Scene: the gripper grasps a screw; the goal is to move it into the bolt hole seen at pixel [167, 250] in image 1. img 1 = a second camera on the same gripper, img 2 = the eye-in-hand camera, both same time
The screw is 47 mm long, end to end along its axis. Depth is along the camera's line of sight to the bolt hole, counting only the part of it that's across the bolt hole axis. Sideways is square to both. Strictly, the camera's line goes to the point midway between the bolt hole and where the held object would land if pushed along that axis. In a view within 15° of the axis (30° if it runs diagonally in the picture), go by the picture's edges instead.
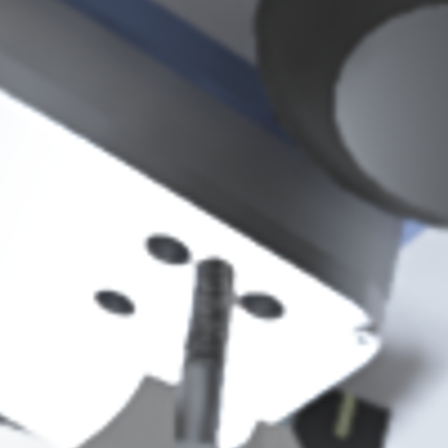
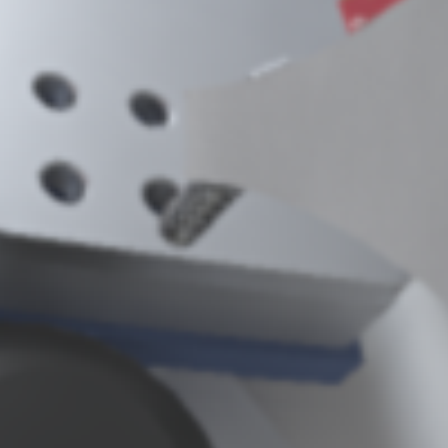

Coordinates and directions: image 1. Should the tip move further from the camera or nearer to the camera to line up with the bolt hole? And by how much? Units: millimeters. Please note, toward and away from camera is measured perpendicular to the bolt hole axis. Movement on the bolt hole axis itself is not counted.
13.2 mm further
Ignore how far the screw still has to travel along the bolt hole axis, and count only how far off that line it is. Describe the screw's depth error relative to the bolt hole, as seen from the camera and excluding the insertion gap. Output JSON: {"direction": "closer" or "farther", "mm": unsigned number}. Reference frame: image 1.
{"direction": "closer", "mm": 13.2}
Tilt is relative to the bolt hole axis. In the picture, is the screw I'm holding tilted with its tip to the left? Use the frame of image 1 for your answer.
Yes
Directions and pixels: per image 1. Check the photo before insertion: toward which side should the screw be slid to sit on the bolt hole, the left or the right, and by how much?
The left, 9.0 mm
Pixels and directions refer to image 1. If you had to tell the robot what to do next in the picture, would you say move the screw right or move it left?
I'd say move it left.
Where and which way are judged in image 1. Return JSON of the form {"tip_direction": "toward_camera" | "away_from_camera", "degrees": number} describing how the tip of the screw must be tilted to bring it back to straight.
{"tip_direction": "toward_camera", "degrees": 10}
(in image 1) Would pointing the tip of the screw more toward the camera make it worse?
No
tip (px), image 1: (215, 269)
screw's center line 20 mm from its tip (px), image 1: (204, 358)
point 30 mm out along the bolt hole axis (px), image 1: (115, 382)
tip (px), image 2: (177, 229)
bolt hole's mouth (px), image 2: (165, 198)
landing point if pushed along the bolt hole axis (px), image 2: (152, 261)
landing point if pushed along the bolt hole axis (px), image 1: (231, 224)
